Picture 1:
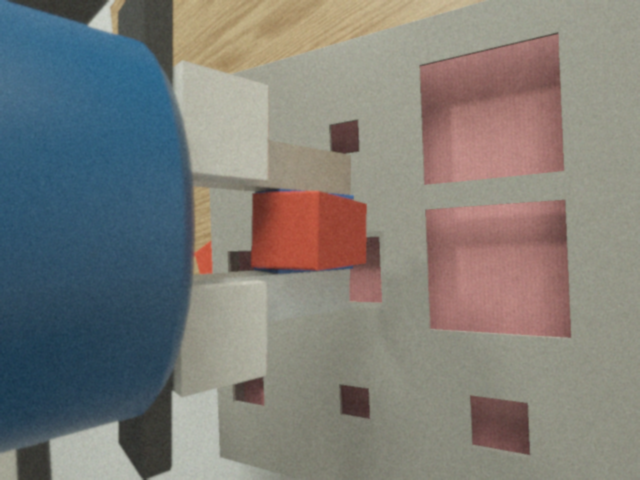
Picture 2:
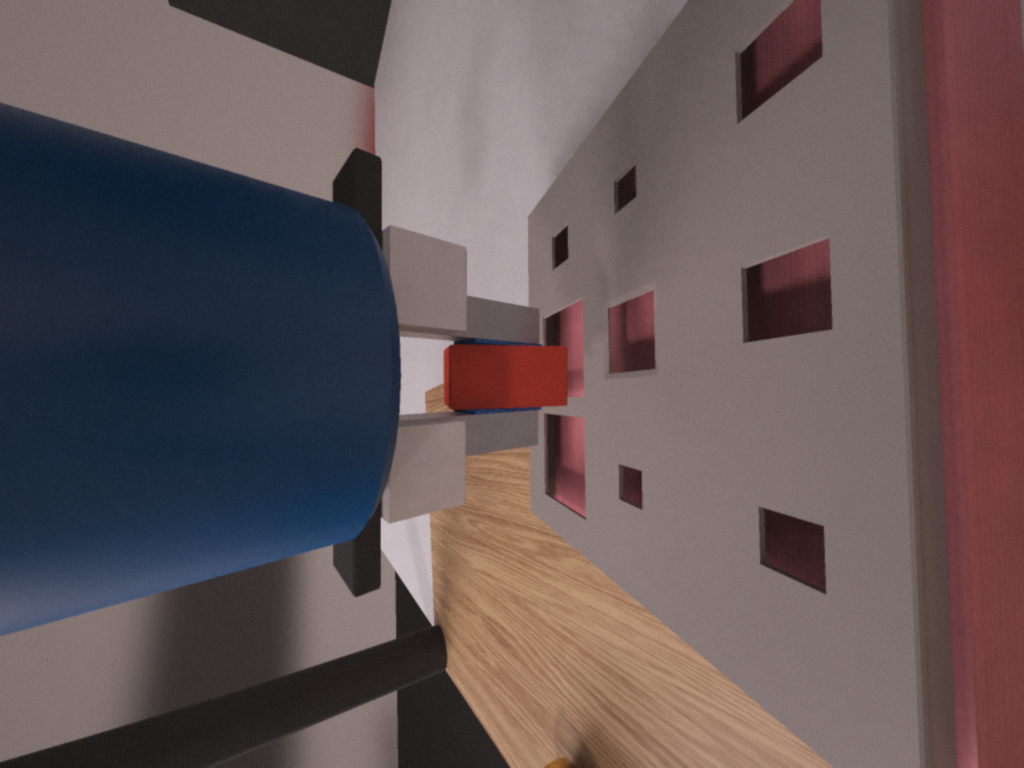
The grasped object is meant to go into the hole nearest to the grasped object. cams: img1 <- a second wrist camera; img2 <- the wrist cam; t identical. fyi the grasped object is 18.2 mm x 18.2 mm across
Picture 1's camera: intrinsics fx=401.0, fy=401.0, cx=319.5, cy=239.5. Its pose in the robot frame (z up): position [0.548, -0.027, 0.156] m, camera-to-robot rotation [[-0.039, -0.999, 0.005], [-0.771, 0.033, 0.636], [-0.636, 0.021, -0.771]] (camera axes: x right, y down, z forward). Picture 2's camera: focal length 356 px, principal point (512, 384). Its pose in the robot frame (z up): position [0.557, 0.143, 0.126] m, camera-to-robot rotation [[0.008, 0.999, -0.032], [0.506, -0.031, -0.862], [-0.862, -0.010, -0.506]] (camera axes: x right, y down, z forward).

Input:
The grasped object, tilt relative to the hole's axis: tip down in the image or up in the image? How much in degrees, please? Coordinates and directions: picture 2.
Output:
1° up
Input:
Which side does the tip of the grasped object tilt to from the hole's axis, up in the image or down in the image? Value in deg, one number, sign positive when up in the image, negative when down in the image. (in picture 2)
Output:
1
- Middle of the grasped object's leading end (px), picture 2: (556, 376)
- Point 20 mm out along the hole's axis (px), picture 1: (325, 274)
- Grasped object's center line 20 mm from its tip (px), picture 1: (312, 231)
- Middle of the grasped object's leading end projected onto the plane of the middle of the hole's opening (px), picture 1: (365, 233)
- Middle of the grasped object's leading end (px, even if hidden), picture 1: (339, 233)
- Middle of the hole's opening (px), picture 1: (349, 269)
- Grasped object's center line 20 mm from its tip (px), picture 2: (497, 376)
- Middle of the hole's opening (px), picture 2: (627, 335)
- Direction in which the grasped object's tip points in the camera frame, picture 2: [0.96, -0.01, 0.27]
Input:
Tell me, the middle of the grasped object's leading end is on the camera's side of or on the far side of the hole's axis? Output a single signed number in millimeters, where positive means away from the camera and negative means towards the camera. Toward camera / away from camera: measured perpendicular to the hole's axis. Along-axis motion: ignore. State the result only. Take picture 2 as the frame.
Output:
5.2
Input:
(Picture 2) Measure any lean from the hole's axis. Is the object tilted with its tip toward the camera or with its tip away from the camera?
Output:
It's tilted 2° with its tip toward the camera.
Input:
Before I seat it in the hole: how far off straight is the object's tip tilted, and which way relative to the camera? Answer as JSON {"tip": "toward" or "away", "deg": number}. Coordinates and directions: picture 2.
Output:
{"tip": "toward", "deg": 2}
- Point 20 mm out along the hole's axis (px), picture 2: (573, 332)
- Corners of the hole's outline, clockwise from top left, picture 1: (319, 238), (378, 236), (381, 303), (321, 301)
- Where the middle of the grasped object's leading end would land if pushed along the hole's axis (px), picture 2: (615, 376)
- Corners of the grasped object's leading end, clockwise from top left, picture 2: (546, 351), (567, 348), (567, 404), (547, 400)
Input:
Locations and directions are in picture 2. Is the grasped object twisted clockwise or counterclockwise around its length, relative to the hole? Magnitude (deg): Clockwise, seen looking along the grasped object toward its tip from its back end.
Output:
3° clockwise
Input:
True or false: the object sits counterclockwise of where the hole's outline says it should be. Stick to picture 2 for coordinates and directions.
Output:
False.
